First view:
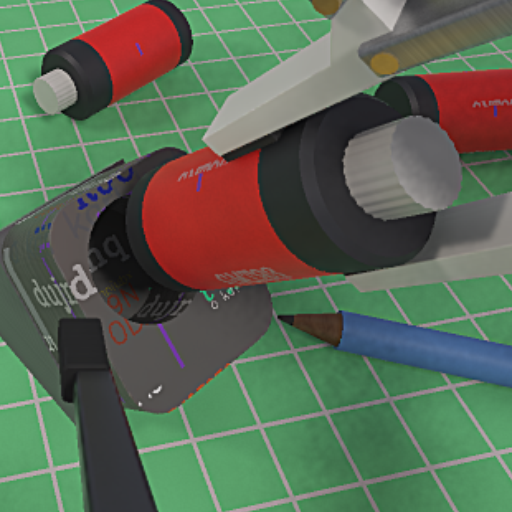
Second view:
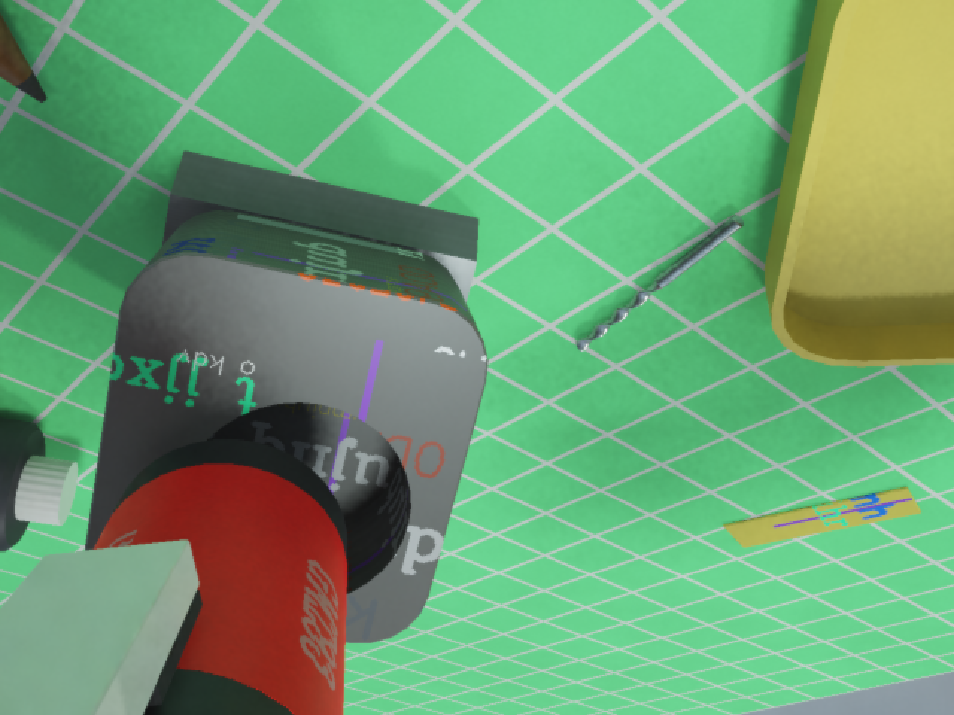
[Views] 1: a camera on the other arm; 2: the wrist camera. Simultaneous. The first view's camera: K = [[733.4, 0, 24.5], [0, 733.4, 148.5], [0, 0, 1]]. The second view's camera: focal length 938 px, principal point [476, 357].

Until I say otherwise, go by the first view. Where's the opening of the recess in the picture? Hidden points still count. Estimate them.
[146, 257]
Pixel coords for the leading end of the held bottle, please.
[178, 227]
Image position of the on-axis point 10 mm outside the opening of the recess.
[164, 254]
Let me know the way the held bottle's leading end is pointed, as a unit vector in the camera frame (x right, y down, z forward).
[-0.38, 0.25, 0.89]
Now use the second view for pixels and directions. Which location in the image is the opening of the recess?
[298, 507]
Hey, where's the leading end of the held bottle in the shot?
[232, 539]
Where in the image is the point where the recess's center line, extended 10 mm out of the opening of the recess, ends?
[295, 535]
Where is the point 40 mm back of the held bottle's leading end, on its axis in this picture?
[192, 695]
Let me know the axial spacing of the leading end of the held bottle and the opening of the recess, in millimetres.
7.8 mm
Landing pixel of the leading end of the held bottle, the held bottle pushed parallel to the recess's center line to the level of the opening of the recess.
[237, 517]
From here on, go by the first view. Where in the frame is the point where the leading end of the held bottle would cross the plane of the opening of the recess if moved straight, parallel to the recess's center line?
[164, 231]
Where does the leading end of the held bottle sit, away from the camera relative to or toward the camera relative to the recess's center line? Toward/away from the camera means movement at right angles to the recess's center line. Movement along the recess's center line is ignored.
away
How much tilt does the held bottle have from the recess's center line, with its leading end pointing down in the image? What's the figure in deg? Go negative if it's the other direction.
1
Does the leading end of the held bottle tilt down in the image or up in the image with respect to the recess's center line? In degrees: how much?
down, 1 degree
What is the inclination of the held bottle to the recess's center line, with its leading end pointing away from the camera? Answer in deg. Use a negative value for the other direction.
-1
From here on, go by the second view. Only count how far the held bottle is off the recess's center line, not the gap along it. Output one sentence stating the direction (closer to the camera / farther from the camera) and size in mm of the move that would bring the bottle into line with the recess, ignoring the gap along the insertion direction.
Move it 3.3 mm closer to the camera.
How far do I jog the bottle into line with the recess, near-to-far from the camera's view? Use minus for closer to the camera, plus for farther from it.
-3.3 mm
